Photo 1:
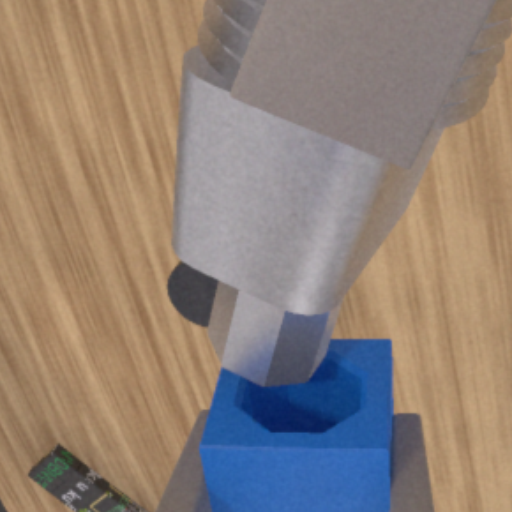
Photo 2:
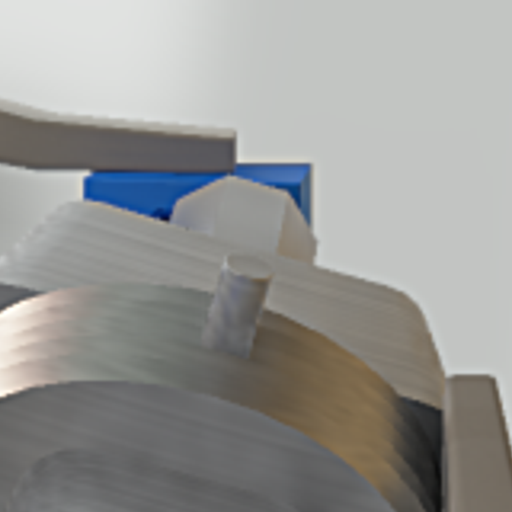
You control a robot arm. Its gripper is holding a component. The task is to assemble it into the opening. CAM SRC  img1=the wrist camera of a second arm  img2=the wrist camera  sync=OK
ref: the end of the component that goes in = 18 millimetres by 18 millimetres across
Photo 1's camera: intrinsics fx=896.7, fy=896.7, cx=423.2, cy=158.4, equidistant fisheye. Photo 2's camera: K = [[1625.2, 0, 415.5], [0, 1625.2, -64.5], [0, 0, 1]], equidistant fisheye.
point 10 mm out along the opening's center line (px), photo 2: (180, 302)
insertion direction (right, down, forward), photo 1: [0.00, 0.91, 0.42]
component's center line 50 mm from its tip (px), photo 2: (188, 458)
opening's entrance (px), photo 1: (301, 389)
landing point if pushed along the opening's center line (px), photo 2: (242, 240)
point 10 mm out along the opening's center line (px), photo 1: (296, 338)
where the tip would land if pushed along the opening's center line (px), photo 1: (266, 362)

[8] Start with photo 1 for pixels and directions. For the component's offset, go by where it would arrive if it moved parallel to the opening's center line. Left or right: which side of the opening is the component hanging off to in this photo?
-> left
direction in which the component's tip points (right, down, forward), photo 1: [-0.30, 0.86, 0.41]
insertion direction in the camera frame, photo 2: [-0.02, 0.06, 1.00]

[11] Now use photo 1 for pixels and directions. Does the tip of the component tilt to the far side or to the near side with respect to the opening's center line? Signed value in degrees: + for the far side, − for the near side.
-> 4.0

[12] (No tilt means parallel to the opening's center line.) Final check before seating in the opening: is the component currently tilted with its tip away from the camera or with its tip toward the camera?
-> It is tilted with its tip 4.0° away from the camera.
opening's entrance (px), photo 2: (190, 289)

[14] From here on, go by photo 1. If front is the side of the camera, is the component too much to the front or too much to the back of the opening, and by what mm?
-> Too much to the back, 8 mm.
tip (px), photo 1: (265, 348)

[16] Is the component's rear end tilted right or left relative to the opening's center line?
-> right

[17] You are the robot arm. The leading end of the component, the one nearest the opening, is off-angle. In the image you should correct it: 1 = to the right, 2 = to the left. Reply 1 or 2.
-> 1
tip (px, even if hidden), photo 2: (240, 243)
